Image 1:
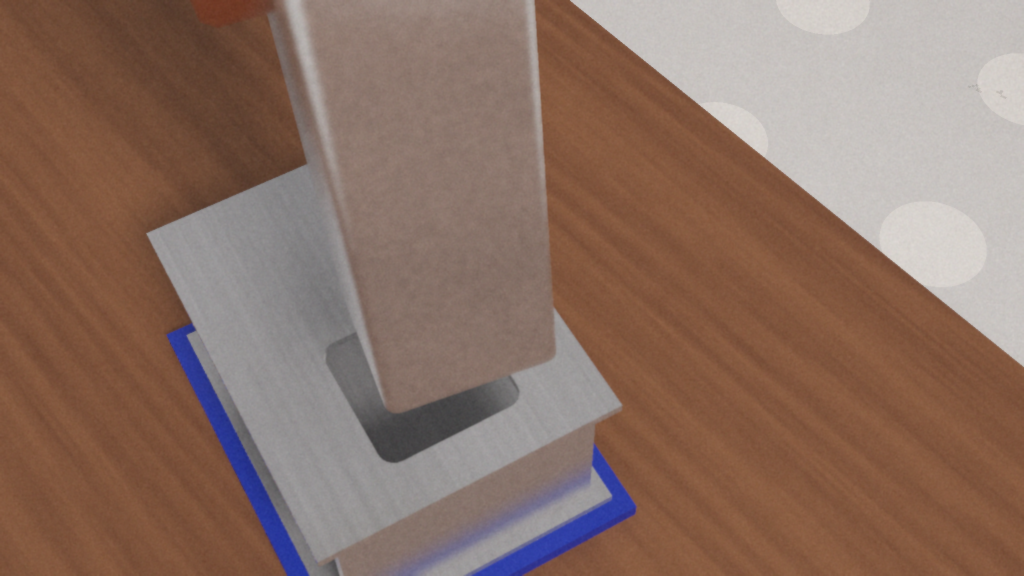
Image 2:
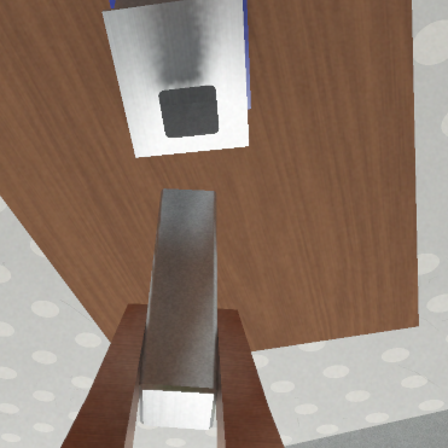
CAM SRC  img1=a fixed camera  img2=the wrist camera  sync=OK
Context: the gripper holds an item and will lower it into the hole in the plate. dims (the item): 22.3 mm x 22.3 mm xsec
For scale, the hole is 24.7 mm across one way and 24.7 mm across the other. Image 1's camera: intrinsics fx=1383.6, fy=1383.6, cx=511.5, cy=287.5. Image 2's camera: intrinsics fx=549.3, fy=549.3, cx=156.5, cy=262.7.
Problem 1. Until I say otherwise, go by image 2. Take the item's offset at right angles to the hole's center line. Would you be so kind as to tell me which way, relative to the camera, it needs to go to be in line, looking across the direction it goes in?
Toward the camera
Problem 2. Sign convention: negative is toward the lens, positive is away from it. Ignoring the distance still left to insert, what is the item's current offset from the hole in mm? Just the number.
19
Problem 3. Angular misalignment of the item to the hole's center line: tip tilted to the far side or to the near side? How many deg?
4 degrees to the far side
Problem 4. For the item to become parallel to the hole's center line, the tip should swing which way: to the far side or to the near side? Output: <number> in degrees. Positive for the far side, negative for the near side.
-4
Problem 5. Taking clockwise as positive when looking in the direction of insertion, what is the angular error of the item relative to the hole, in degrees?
9°
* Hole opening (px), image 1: x=420, y=373
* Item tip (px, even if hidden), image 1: x=447, y=323
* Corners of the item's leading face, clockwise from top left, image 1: x=350, y=290, x=493, y=243, x=548, y=358, x=396, y=411
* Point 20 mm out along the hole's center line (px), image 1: x=411, y=305
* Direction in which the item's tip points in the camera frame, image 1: [0.06, 0.60, 0.80]
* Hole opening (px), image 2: x=189, y=112
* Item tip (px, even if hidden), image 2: x=187, y=209
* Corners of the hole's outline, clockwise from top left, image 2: x=157, y=91, x=215, y=84, x=219, y=133, x=165, y=139
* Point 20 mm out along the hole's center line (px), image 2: x=189, y=140
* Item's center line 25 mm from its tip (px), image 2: x=185, y=251
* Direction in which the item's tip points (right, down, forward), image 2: [0.07, -0.70, 0.71]
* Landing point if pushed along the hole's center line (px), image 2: x=188, y=147
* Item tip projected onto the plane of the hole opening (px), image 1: x=460, y=471
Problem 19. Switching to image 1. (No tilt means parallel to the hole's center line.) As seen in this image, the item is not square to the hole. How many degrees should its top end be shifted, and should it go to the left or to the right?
2 degrees, to the right
